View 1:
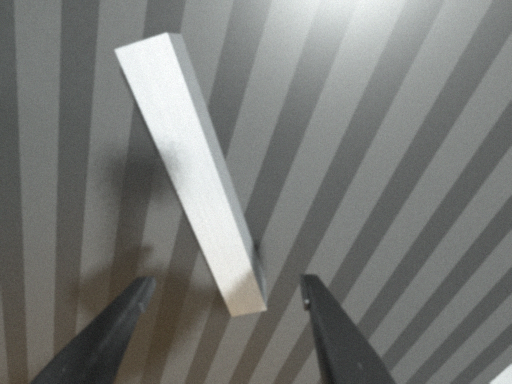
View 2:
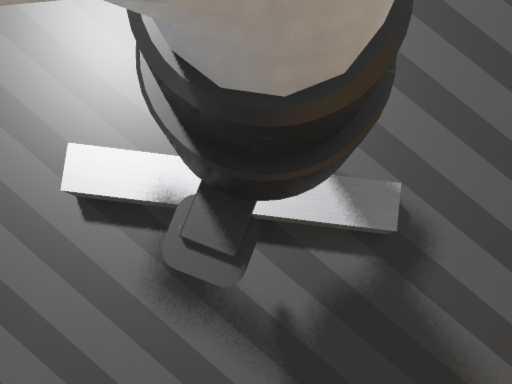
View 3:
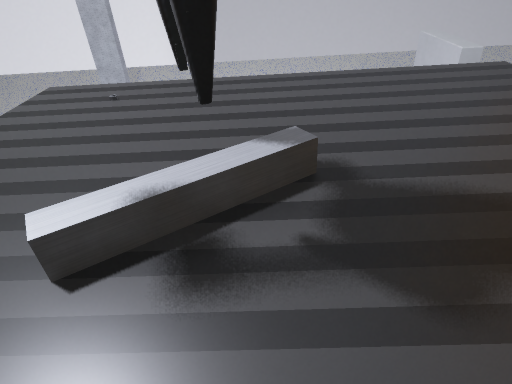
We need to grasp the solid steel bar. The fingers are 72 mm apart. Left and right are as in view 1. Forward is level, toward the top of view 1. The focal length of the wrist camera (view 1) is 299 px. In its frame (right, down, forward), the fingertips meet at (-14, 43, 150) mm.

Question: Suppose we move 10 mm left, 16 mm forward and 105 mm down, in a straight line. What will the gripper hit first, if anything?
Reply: The table

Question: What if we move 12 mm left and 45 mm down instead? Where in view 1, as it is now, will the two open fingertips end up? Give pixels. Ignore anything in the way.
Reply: (158, 229) and (271, 227)

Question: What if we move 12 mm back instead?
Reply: (159, 298) and (297, 296)
